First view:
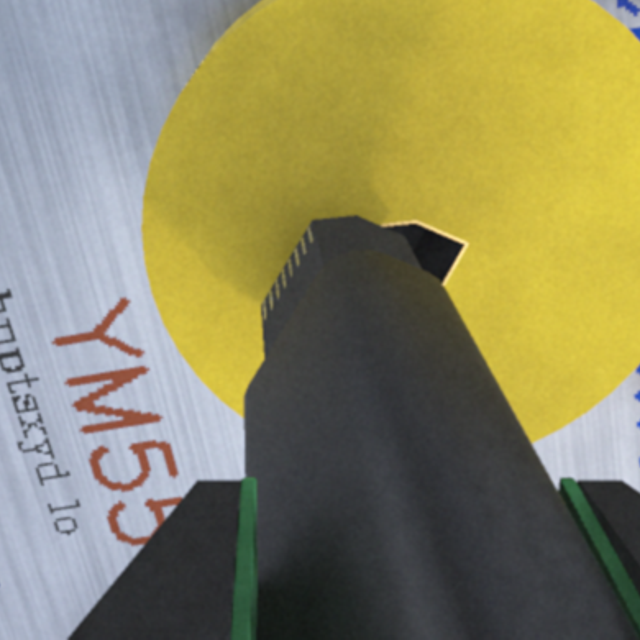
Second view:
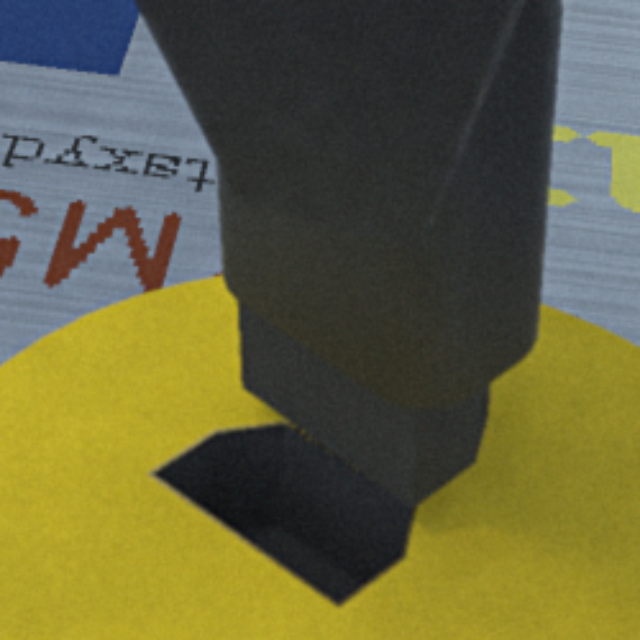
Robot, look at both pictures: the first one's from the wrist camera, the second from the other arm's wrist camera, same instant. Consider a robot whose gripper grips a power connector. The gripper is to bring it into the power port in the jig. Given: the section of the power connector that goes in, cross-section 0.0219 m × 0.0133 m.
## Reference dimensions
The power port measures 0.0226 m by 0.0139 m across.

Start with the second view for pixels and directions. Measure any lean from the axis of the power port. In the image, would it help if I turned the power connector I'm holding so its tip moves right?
No
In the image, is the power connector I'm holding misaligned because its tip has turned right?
Yes
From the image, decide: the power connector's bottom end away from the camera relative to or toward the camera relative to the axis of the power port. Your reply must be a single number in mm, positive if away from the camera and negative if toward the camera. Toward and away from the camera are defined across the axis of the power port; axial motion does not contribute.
8.9
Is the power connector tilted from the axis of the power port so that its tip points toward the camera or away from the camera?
Away
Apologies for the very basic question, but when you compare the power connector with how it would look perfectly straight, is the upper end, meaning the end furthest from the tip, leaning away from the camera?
No
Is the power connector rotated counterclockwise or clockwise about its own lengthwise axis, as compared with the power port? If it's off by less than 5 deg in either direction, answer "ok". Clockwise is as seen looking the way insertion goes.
ok
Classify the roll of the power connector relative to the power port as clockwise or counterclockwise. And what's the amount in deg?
Clockwise, 3 deg
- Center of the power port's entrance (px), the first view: (389, 288)
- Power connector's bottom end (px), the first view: (326, 278)
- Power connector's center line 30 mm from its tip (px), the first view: (382, 507)
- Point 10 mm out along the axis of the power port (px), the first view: (404, 335)
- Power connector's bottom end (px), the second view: (376, 412)
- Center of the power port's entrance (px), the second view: (296, 500)
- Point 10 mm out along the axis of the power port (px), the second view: (304, 415)
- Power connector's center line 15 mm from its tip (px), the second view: (377, 286)
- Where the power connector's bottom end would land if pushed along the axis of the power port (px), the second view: (372, 443)
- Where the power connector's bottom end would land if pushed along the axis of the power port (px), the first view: (324, 263)
